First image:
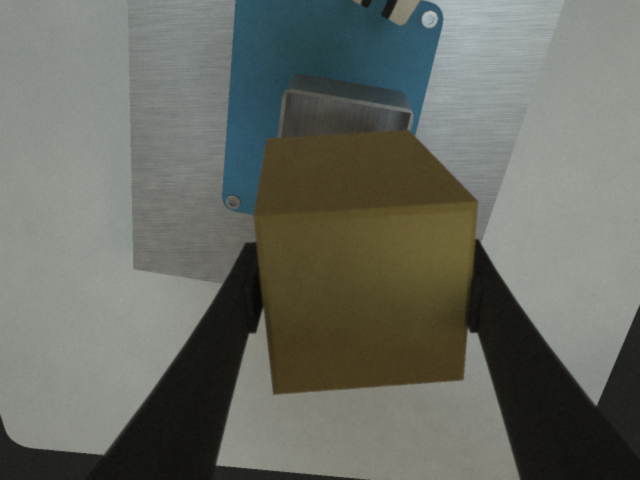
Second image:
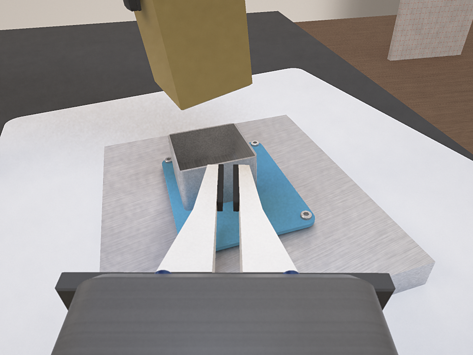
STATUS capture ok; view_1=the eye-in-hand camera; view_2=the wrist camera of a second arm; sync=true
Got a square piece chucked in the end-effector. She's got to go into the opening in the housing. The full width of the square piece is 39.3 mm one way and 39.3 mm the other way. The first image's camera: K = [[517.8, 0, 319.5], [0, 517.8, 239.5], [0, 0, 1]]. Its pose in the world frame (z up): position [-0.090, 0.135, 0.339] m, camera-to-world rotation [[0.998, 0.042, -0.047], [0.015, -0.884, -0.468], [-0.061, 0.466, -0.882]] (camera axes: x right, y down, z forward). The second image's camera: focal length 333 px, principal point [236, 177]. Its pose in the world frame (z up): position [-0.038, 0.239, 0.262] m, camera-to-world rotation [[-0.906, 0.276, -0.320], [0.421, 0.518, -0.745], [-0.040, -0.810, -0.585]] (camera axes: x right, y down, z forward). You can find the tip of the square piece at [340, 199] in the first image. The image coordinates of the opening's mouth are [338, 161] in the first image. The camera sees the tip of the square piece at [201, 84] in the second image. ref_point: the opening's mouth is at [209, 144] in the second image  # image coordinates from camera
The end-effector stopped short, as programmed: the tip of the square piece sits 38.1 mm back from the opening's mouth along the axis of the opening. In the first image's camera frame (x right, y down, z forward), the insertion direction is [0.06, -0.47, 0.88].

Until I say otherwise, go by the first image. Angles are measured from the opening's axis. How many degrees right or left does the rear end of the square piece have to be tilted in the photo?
6° left.
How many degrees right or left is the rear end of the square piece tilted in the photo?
6° right.
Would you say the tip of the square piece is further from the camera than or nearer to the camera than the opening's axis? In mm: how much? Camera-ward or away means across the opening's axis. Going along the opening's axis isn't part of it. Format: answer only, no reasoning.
1.7 mm nearer
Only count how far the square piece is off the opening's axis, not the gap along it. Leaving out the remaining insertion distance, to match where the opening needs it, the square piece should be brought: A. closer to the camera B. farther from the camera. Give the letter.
B
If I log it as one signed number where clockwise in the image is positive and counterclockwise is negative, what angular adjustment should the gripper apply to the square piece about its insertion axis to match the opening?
12°
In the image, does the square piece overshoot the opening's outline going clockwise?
No.
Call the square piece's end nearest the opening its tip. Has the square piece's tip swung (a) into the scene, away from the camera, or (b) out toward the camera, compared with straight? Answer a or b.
a
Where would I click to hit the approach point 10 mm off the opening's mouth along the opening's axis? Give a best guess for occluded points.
[337, 171]
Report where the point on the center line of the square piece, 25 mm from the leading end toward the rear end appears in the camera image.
[348, 234]
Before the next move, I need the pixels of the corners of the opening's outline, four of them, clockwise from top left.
[286, 91], [411, 113], [384, 224], [273, 205]
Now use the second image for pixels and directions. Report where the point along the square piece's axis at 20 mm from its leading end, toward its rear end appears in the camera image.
[194, 46]
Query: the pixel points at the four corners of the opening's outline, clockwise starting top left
[169, 134], [233, 123], [255, 155], [180, 170]
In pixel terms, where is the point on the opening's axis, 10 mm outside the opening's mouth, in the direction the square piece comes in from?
[208, 129]
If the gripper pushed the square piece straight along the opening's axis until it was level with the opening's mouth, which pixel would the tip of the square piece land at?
[208, 146]
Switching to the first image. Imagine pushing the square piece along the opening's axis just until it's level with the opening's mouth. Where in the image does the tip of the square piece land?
[342, 157]
